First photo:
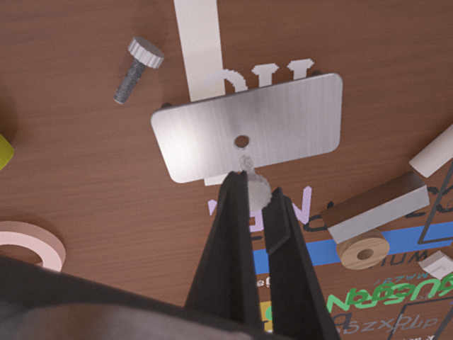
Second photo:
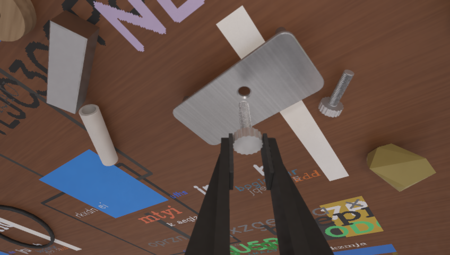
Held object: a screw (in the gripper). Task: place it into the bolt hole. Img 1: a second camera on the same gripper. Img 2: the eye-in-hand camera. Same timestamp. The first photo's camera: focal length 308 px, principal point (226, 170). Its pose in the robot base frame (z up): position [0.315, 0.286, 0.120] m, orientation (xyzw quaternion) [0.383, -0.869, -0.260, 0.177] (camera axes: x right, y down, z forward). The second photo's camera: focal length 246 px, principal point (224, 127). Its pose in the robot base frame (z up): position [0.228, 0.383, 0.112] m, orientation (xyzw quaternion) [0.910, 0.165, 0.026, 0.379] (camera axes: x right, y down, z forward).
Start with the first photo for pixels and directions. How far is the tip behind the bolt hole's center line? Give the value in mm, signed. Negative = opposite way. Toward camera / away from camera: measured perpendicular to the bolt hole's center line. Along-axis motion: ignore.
1
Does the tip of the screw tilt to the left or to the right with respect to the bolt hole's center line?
right
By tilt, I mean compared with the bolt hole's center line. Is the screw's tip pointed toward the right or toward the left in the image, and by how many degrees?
Toward the right, 2°
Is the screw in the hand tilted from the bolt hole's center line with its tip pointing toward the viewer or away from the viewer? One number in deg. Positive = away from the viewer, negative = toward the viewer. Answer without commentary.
6
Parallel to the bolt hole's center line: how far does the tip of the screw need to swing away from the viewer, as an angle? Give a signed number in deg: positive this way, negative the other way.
-6
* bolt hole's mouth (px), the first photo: (242, 142)
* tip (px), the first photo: (245, 160)
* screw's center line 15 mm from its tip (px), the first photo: (249, 181)
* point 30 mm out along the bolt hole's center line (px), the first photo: (255, 189)
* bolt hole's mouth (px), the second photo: (244, 92)
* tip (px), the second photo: (243, 104)
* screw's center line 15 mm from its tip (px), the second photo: (246, 128)
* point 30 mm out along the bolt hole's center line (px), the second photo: (242, 136)
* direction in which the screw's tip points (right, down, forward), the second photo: [-0.02, -0.74, 0.68]
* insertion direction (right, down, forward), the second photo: [0.08, -0.70, 0.71]
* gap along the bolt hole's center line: 11 mm
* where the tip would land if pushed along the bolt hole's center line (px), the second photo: (244, 90)
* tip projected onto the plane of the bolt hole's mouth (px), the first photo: (241, 145)
